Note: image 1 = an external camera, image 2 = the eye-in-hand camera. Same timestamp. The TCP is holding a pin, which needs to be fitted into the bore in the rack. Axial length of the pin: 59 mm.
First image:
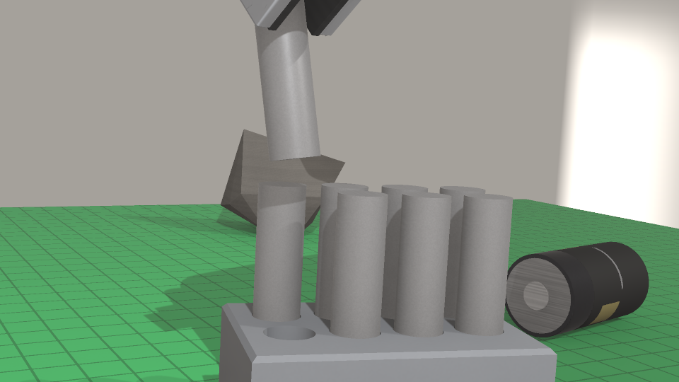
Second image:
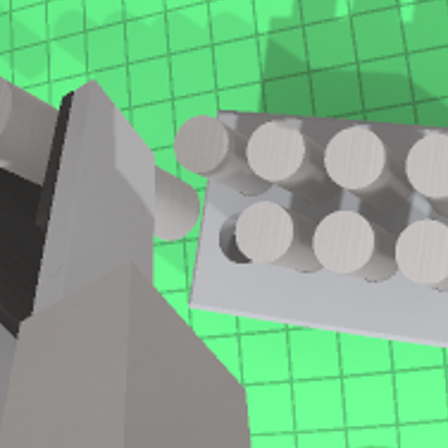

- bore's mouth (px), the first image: (289, 332)
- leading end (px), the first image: (295, 158)
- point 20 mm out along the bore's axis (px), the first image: (293, 252)
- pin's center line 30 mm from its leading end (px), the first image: (281, 34)
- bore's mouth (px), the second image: (243, 237)
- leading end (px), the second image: (173, 210)
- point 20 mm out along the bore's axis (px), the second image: (214, 229)
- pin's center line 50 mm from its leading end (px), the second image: (16, 130)
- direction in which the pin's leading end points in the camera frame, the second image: [0.51, 0.29, 0.81]
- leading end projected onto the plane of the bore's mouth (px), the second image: (242, 231)
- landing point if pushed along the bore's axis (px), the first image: (286, 331)

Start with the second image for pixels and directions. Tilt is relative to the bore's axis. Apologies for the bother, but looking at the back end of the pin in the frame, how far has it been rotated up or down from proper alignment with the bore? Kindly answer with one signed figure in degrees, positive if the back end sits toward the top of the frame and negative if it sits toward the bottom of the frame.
+6°

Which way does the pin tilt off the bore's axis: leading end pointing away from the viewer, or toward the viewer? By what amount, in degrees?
toward, 9 deg

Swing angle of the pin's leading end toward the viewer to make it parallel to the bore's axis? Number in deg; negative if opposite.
-9

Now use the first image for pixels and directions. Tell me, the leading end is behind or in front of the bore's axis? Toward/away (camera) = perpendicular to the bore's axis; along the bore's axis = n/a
behind
